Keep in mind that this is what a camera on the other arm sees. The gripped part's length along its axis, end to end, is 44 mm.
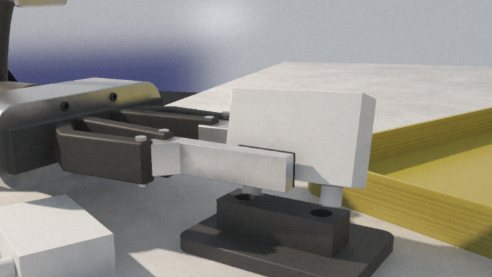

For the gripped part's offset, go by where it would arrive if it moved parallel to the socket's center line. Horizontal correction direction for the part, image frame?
left
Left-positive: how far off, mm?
-3.2 mm
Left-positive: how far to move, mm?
3.2 mm
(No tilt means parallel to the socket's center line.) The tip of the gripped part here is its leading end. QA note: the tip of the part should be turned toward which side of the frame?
Right
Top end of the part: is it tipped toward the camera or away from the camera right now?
away
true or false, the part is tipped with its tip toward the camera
true
